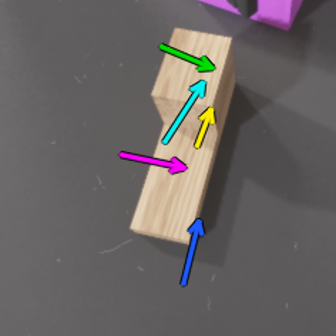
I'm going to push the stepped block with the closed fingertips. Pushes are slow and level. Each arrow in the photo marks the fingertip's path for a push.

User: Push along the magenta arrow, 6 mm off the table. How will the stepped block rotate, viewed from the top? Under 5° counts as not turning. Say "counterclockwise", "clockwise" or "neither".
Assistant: counterclockwise
